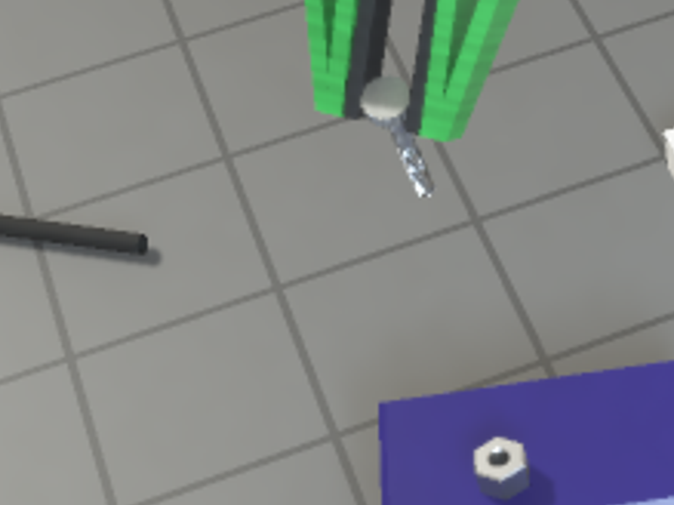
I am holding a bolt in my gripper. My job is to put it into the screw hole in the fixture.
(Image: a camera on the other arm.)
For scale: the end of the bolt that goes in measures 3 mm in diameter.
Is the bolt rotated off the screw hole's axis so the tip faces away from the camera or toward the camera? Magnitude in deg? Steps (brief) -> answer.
Tip at (425, 189)
20 mm back along its center line: (394, 117)
If it were straight, that would be at (398, 87)
The difference has a component of 23.9 px toward the camera
At about 4.63 px/mm, that's 23.9 / 4.63 = 5.2 mm
Its top leans asin(5.2 / 20) = 15° that way, so its tip points away from the camera
Answer: away, 15°
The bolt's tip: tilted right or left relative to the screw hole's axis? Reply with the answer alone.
right
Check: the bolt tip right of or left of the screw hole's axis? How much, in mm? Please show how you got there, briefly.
Tip at (425, 189), screw hole at (498, 457)
Gap along the axis ≈ 66.7 mm
Pushed straight in, it lands at (499, 458)
Its miss has a component of 0.3 px right
Scale that way ≈ 5.53 px/mm
Offset = 0.3 / 5.53 = 0.1 mm
Answer: right, 0.1 mm
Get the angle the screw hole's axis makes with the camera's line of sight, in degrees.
39°
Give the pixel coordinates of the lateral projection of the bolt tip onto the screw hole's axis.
(425, 189)
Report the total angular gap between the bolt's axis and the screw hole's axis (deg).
16°
